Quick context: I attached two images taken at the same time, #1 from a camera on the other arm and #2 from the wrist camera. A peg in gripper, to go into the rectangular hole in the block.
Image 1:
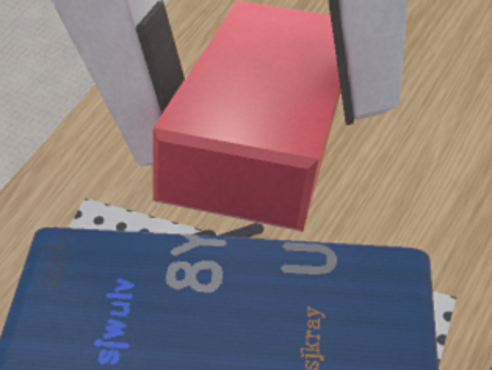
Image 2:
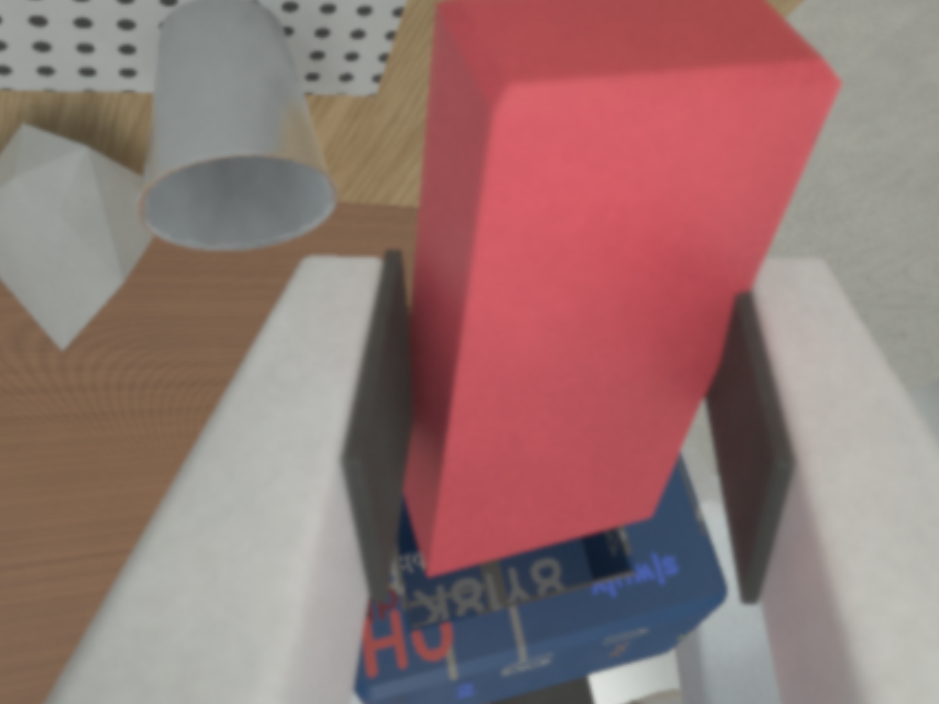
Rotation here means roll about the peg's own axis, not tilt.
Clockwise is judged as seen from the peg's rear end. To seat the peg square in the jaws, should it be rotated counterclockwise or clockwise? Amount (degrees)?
clockwise, 20°

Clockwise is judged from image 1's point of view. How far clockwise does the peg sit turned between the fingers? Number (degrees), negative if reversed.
20

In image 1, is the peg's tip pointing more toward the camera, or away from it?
toward

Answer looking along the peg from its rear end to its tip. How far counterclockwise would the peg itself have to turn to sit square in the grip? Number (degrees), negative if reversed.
-20
